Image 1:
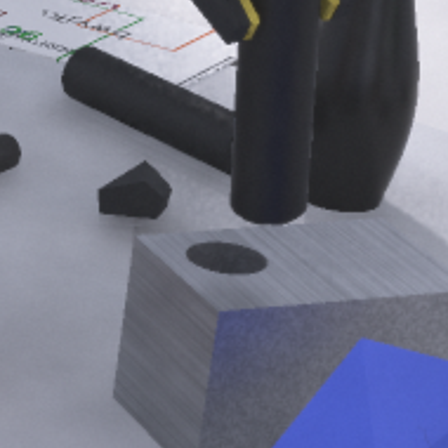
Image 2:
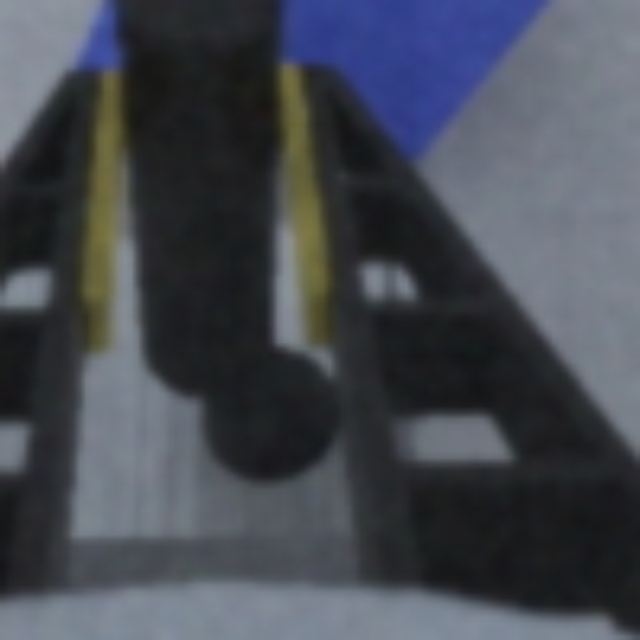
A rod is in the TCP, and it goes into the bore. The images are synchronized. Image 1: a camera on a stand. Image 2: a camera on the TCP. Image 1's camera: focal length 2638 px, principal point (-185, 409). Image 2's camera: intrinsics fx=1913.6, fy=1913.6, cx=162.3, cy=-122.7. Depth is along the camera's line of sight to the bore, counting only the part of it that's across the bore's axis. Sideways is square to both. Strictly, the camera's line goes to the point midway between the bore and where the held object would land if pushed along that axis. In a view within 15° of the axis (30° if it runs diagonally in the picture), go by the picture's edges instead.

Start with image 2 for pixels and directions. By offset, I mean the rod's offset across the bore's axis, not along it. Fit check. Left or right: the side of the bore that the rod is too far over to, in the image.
Left
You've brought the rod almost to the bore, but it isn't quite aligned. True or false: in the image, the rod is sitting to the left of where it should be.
True
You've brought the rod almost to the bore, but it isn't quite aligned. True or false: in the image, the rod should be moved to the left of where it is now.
False
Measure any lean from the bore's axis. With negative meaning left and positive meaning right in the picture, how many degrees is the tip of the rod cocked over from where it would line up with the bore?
-11°
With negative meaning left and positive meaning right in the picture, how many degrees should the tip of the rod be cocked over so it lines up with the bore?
11°
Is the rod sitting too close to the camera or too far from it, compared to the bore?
Too far
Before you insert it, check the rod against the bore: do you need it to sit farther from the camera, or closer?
Closer
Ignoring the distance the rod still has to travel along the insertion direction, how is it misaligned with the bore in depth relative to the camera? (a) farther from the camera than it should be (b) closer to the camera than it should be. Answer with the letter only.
a
